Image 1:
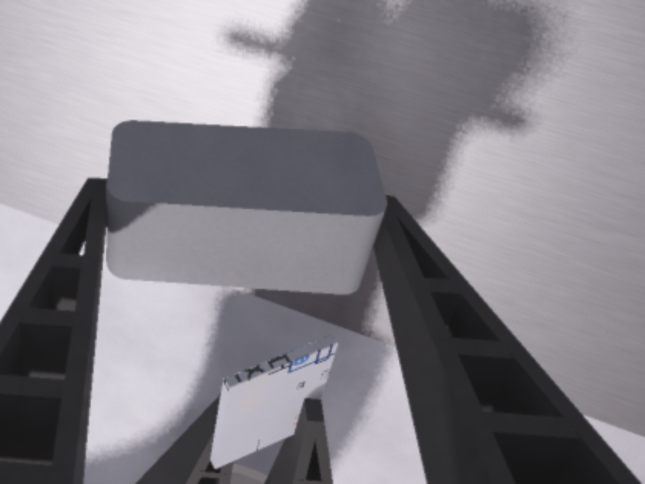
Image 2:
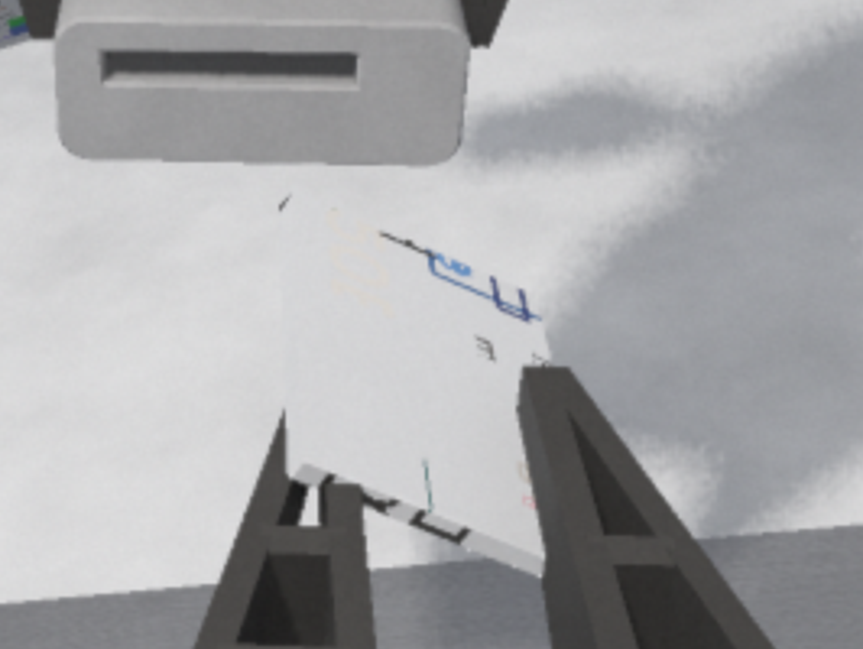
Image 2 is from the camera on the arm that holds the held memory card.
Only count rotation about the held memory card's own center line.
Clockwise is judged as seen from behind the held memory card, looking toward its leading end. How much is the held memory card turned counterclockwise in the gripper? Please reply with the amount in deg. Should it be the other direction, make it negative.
-27
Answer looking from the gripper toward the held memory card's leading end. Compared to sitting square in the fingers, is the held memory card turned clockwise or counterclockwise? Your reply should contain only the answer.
clockwise
